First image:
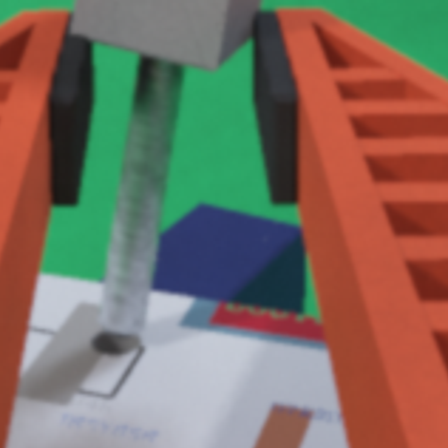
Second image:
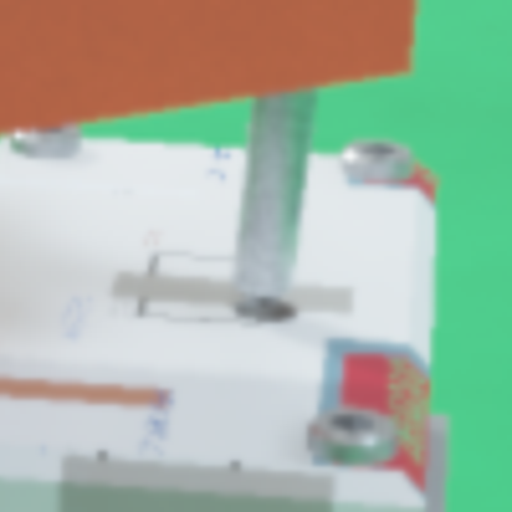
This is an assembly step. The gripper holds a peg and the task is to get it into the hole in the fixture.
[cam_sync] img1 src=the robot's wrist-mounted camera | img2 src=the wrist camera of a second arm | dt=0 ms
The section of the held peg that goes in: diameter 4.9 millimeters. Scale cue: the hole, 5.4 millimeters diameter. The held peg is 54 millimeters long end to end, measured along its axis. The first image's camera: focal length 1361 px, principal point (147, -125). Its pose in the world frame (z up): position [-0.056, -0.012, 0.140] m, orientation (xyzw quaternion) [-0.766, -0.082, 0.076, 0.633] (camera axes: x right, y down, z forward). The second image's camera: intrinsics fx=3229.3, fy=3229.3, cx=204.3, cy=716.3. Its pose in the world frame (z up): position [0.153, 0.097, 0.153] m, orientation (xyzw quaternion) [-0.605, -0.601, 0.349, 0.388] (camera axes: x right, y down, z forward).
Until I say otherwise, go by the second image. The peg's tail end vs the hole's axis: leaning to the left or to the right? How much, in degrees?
right, 4°

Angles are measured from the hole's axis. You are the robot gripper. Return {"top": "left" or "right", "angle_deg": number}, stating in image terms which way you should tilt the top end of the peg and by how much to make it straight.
{"top": "left", "angle_deg": 4}

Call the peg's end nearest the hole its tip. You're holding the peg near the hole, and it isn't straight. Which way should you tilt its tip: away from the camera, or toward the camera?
toward

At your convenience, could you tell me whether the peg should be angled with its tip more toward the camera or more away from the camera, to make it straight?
Toward

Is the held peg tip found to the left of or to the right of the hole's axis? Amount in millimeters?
left, 0.5 mm

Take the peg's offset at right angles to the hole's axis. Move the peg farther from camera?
Yes
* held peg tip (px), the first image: (120, 329)
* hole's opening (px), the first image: (116, 341)
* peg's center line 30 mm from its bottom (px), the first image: (163, 54)
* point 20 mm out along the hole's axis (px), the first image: (112, 162)
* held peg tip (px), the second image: (260, 291)
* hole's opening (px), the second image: (265, 310)
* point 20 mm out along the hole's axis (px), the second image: (280, 62)
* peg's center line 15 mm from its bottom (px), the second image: (282, 116)
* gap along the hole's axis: 1.8 mm
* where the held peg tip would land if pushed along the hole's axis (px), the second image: (259, 312)
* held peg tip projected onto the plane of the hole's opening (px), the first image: (120, 345)

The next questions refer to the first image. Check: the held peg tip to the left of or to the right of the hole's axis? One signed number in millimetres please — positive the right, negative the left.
0.5
